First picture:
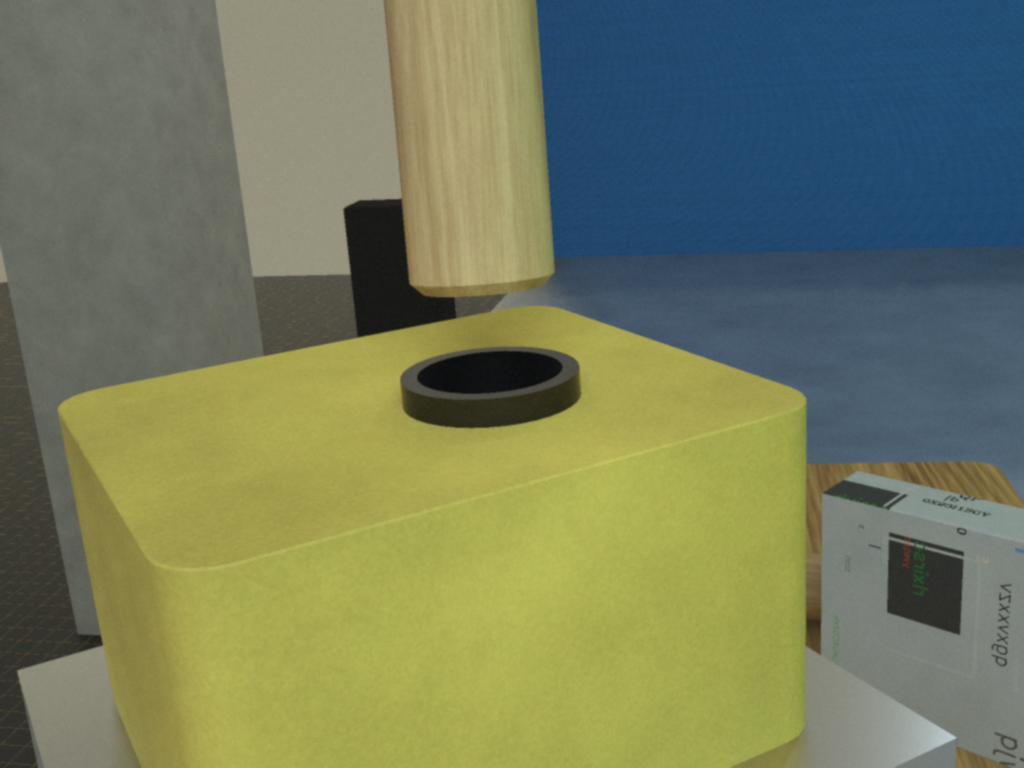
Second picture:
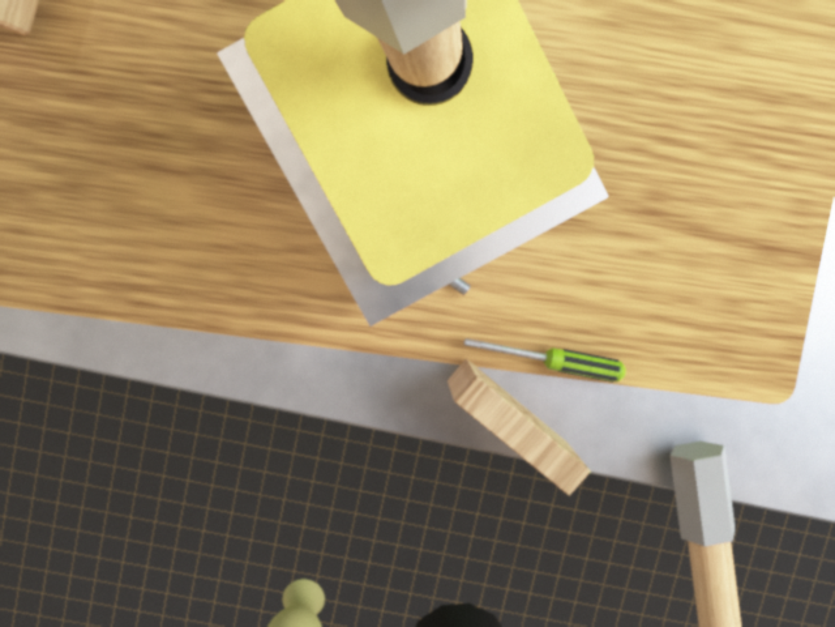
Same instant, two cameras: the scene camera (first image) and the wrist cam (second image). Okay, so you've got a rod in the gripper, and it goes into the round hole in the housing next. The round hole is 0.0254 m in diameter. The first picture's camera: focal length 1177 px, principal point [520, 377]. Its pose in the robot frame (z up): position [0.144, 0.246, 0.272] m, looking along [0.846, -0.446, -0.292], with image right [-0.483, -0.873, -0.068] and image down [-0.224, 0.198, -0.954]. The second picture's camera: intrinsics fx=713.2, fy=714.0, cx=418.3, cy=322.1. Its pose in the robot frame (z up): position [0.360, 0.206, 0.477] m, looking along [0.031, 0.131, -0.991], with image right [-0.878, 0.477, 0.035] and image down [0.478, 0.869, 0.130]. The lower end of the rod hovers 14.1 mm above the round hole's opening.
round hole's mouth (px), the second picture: [430, 58]
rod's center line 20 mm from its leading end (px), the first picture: [473, 170]

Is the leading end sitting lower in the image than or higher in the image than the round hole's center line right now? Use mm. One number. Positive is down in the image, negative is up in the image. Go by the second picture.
0
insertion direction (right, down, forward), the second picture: [-0.04, -0.13, 0.99]
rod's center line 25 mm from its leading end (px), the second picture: [419, 28]
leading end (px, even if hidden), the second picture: [424, 48]
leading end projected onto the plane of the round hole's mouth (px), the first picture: [489, 367]
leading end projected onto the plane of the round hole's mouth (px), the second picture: [423, 58]
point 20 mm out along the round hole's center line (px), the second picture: [433, 44]

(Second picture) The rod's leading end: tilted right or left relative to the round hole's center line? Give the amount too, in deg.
right, 6 degrees

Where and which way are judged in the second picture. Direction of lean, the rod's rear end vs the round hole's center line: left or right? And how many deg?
left, 6 degrees
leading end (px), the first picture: [483, 288]
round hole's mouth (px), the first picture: [489, 371]
